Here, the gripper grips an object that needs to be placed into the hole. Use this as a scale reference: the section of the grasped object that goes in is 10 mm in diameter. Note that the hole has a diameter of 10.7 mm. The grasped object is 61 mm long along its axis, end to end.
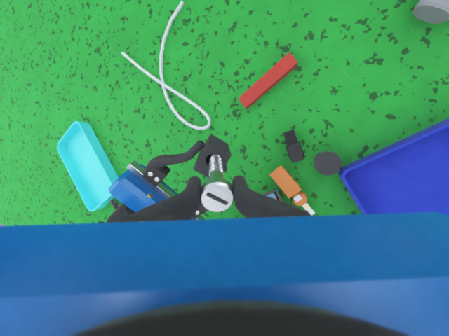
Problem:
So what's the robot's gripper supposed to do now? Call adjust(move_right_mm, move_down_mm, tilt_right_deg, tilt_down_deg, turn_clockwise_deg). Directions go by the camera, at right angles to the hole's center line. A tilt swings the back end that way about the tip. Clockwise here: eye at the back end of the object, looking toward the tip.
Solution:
adjust(-3.1, 0.6, -1, -5, 0)
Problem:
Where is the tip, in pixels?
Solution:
(215, 160)
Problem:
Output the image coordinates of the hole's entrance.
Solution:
(211, 160)
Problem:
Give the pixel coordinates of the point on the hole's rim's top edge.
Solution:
(211, 154)
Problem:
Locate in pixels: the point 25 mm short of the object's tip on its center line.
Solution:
(216, 172)
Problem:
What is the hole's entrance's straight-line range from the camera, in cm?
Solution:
16.0 cm
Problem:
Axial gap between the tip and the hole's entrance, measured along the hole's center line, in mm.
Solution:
Unclear from this far: roughly 0 to 5 mm. A closer look would settle it.
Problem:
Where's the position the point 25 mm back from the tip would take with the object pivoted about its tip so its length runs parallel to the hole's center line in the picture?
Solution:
(215, 169)
